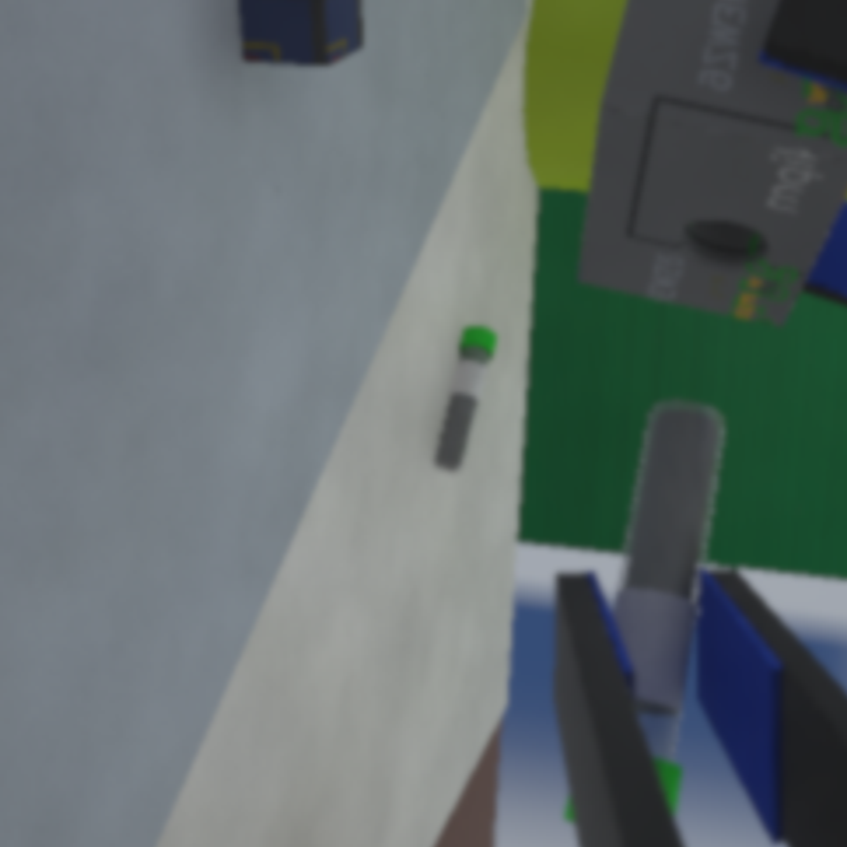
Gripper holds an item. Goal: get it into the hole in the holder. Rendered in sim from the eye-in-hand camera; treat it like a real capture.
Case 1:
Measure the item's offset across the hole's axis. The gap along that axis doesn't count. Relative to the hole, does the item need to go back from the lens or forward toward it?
Forward toward the lens, 1.3 mm.
